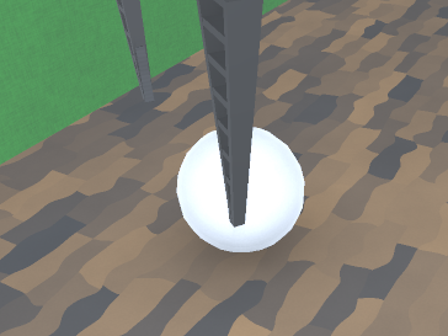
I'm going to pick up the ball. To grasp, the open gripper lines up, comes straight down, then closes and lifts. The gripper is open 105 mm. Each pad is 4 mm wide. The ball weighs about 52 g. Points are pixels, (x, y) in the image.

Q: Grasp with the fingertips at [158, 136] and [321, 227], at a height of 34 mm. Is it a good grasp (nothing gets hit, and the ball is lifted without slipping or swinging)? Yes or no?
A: Yes
